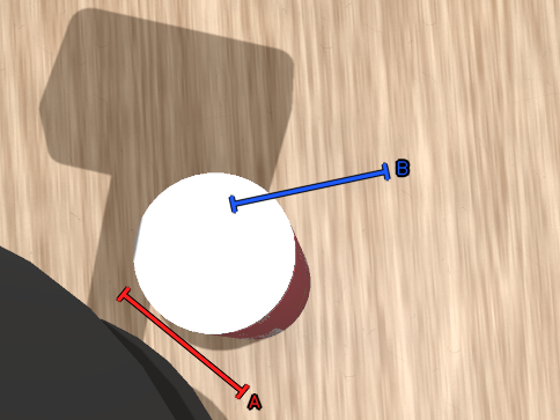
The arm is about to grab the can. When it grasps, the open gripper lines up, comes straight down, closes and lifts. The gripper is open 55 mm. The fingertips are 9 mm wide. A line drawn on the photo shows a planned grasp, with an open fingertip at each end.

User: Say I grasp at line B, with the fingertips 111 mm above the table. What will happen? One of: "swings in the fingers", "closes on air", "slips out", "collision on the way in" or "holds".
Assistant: collision on the way in
